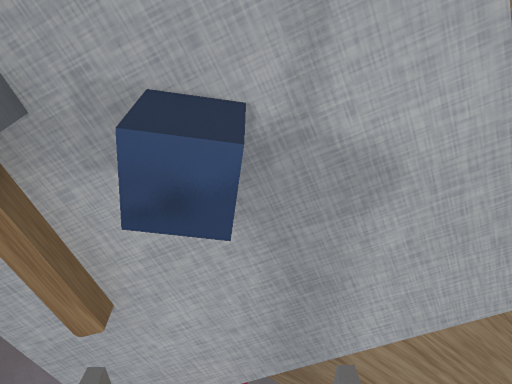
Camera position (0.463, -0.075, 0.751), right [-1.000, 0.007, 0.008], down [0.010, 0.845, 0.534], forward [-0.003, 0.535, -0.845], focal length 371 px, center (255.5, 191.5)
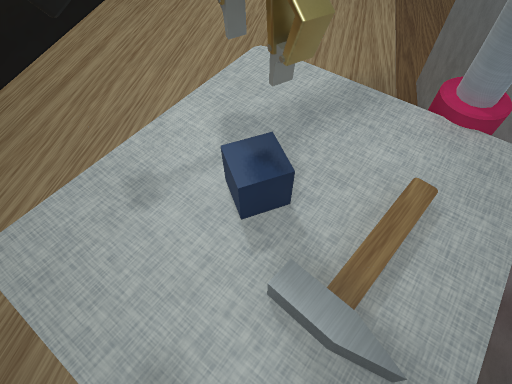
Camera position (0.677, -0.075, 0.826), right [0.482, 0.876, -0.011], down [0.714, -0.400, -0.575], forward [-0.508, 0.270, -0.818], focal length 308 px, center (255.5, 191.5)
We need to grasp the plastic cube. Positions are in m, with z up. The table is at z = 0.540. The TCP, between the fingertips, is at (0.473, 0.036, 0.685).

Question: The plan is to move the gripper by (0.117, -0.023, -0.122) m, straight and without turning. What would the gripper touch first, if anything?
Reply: The plastic cube
